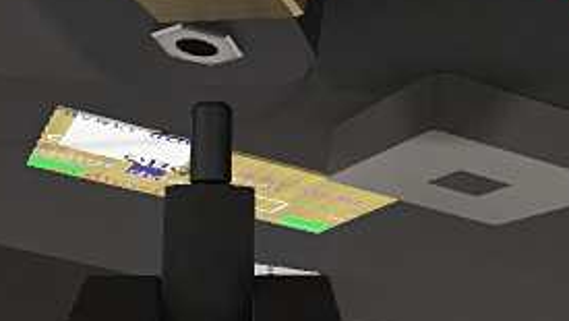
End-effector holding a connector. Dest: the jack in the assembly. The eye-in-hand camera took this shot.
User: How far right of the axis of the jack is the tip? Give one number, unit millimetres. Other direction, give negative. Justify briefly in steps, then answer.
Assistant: Tip at (212, 103), jack at (196, 47)
Gap along the axis ≈ 8.4 mm
Pushed straight in, it lands at (222, 45)
Its miss has a component of 25.4 px right
Scale that way ≈ 7.4 px/mm
Offset = 25.4 / 7.4 = 3.4 mm
So: 3.4
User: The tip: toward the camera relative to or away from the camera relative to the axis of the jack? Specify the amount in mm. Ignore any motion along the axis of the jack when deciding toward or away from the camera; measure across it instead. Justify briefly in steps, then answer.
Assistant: Tip at (212, 103), jack at (196, 47)
Gap along the axis ≈ 8.4 mm
Pushed straight in, it lands at (222, 45)
Its miss has a component of 6.8 px toward the camera
Scale that way ≈ 2.89 px/mm
Offset = 6.8 / 2.89 = 2.4 mm
So: toward, 2.4 mm
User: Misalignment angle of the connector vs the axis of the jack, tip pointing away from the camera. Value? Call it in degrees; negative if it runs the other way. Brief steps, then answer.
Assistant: If it were straight, the connector would be seen about 70° from end-on
It's seen about 80° from end-on
Its back end leans 80 - 70 = 10° away from the camera, so its tip points toward the camera
So: -10
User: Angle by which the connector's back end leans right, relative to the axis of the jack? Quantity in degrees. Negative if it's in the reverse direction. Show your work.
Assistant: Tip at (212, 103)
20 mm back along its center line: (208, 259)
If it were straight, that would be at (184, 254)
The difference has a component of 24.9 px right
At about 8.01 px/mm, that's 24.9 / 8.01 = 3.1 mm
Its back end leans asin(3.1 / 20) = 9° that way, so its tip points left
So: 9
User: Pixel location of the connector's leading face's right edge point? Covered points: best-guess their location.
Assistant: (226, 103)
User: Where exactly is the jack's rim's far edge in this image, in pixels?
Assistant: (195, 55)
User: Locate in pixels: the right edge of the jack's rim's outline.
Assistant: (218, 51)
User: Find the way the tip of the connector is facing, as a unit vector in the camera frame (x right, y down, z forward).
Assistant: [0.01, -0.98, 0.21]
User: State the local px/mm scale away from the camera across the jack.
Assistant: 2.8
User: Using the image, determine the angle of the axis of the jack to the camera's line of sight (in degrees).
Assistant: 67°
